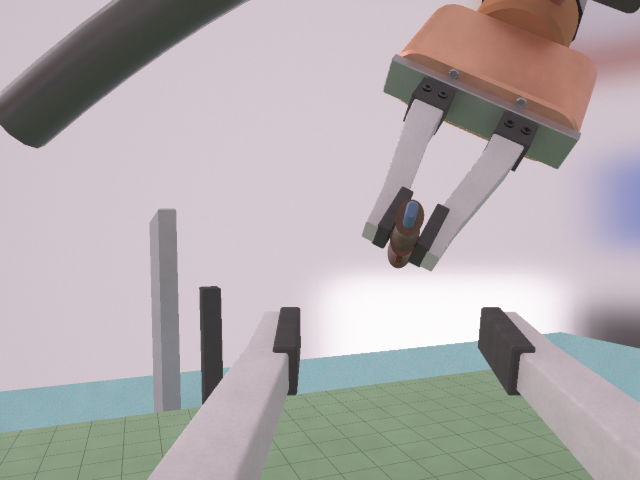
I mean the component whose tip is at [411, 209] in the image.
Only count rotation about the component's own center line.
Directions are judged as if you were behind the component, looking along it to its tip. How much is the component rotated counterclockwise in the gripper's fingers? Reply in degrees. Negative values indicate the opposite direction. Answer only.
-13

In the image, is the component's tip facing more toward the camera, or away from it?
Toward

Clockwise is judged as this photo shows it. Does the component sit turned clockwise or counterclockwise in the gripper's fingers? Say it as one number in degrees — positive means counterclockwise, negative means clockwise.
13
